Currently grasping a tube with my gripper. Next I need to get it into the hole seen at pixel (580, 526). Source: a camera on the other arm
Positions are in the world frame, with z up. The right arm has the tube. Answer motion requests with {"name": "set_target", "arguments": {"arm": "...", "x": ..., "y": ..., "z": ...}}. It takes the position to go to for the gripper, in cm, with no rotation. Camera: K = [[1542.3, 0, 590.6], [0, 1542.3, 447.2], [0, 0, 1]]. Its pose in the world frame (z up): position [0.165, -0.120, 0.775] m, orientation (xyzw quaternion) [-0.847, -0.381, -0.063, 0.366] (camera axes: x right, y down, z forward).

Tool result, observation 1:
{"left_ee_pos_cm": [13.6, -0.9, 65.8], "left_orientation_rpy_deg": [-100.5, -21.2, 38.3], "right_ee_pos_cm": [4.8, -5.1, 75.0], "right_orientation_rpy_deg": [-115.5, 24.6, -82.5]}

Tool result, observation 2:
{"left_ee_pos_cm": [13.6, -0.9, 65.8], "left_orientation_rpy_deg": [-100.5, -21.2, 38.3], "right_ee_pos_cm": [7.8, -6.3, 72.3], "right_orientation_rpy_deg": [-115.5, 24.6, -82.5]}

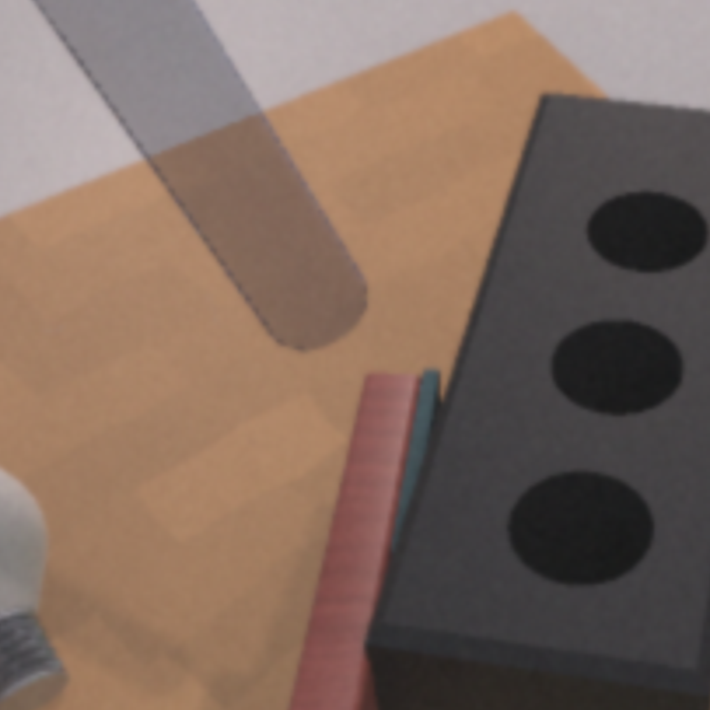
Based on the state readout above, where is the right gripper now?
[7.8, -6.3, 72.3]
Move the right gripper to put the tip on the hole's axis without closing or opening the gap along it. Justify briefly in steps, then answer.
Now at [7.8, -6.3, 72.3]
Move by [3.1, -0.2, 1.0]
x: 7.8 + 3.1 = 10.9
y: -6.3 - 0.2 = -6.5
z: 72.3 + 1.0 = 73.3
Answer: {"name": "set_target", "arguments": {"arm": "right", "x": 10.9, "y": -6.5, "z": 73.3}}
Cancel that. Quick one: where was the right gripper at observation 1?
[4.8, -5.1, 75.0]
